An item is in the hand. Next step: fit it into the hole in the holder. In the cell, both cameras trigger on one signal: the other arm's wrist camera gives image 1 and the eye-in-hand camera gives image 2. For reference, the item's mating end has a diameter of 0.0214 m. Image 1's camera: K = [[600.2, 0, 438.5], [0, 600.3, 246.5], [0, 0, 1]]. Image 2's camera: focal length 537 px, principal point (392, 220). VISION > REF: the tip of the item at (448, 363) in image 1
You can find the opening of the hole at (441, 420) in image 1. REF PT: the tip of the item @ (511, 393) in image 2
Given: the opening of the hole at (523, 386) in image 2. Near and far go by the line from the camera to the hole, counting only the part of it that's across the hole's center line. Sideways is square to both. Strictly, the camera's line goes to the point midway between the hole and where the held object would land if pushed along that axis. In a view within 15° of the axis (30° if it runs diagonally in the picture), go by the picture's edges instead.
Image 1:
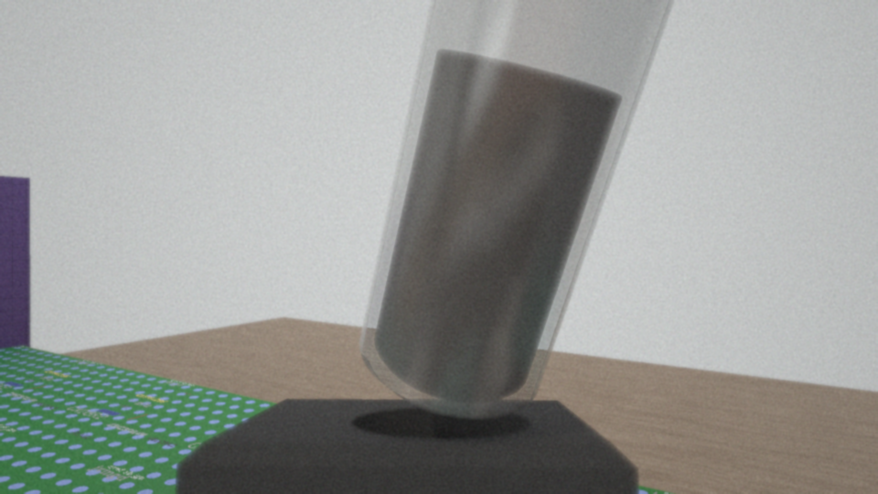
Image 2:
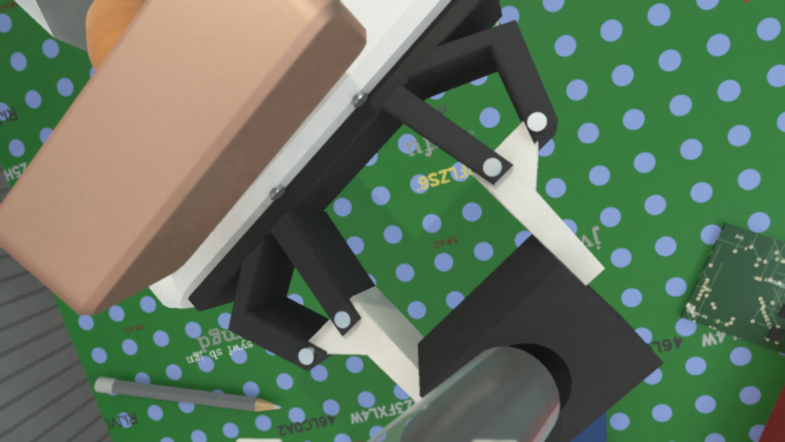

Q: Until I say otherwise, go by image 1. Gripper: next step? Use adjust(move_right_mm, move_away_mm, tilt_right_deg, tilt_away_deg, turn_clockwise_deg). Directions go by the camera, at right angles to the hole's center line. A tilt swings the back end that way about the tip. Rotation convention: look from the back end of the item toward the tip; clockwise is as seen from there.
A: adjust(-0.8, 5.2, -13, 28, 0)
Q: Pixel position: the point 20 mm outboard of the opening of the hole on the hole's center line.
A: (442, 261)
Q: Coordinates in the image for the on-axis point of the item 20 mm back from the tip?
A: (492, 205)
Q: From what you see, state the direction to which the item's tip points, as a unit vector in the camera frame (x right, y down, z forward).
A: [-0.23, 0.90, 0.36]
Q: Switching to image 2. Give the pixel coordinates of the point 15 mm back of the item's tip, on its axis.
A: (487, 419)
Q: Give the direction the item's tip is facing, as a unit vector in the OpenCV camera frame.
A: [0.51, -0.08, 0.85]
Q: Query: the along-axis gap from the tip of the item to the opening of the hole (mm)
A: 7.4
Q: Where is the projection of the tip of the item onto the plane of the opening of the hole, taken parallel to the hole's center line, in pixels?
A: (505, 375)
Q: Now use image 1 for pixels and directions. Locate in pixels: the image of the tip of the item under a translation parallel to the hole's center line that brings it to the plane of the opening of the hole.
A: (448, 428)
